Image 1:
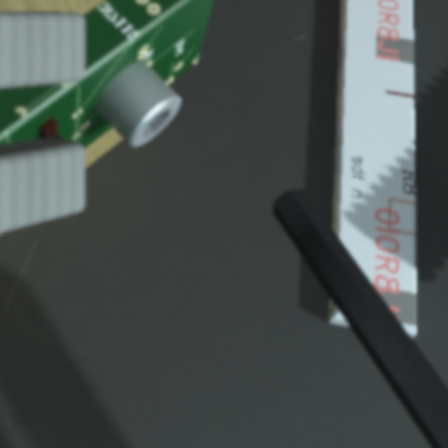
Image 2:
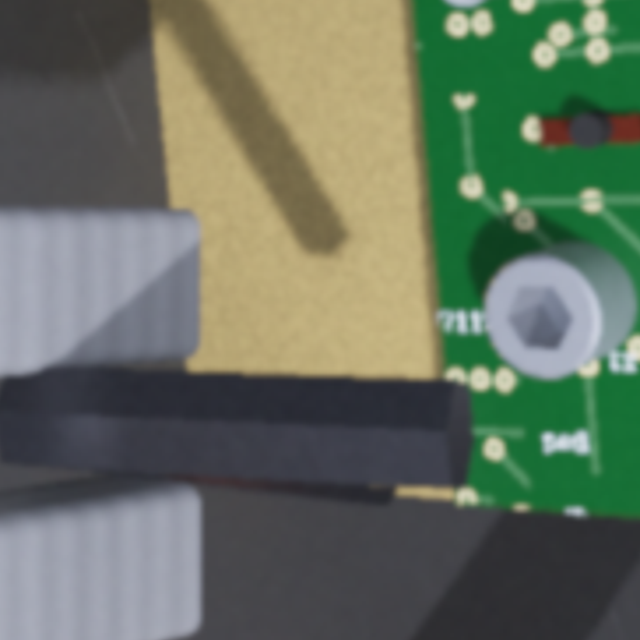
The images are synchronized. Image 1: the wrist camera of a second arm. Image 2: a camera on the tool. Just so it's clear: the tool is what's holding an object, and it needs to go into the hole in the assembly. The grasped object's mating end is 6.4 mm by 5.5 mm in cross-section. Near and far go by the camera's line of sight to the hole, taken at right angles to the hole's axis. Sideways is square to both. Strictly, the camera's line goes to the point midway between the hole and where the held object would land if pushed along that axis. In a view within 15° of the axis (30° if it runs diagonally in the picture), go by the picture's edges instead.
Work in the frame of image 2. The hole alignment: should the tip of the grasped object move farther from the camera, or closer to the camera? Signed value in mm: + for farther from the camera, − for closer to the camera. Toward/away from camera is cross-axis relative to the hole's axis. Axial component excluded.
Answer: -9.6
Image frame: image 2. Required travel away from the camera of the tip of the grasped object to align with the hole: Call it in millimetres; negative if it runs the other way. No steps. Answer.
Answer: -9.6
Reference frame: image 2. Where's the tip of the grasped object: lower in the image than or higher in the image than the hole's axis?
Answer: Lower
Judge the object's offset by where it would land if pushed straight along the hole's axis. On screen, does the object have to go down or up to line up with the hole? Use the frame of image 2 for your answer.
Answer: Up
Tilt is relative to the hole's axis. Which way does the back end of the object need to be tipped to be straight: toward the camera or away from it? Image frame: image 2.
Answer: The back end needs to be tipped away from the camera.
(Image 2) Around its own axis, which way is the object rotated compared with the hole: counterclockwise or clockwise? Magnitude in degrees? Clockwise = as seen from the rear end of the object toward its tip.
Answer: Clockwise, 1°
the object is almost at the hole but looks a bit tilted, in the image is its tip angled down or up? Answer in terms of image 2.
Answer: its tip is angled down.
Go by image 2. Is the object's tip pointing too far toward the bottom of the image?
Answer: Yes
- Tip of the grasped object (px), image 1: [287, 199]
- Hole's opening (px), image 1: [156, 123]
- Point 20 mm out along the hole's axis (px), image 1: [247, 215]
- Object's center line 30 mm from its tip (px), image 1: [405, 367]
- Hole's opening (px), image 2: [539, 317]
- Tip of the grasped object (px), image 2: [371, 472]
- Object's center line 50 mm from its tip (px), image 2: [155, 433]
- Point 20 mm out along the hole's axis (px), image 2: [436, 363]
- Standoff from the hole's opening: 21.2 mm
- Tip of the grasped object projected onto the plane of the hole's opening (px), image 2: [483, 415]
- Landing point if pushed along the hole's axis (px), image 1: [193, 108]
